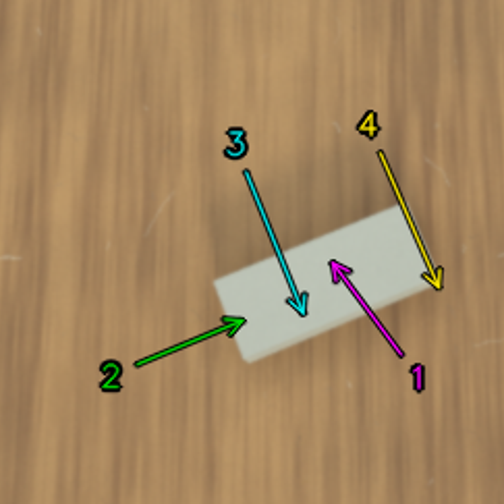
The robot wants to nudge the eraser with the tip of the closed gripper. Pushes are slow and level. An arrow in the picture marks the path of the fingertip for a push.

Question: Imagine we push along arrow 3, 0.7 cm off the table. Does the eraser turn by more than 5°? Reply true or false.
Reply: true
